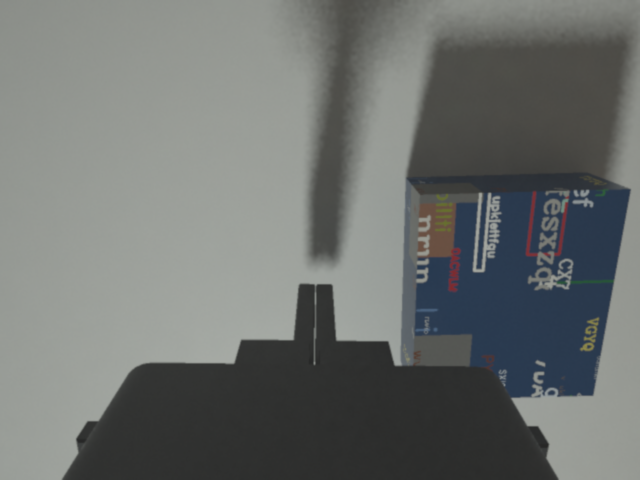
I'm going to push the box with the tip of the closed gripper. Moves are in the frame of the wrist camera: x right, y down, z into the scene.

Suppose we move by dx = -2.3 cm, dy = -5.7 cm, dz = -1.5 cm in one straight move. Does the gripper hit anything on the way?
No.

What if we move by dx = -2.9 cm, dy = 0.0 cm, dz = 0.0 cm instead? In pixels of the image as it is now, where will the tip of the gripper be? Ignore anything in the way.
[220, 316]

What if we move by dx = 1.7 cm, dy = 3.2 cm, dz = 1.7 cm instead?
[366, 402]
